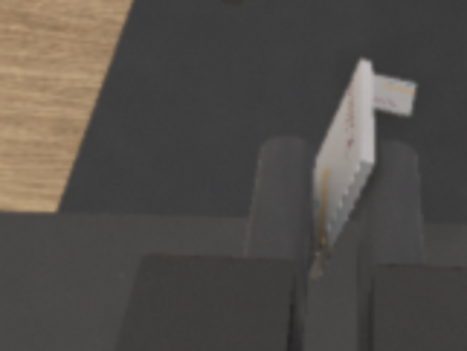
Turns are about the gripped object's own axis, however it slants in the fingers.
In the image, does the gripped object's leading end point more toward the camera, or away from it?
away
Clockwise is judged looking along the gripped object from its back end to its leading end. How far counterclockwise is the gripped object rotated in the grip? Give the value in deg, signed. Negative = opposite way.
-18.8
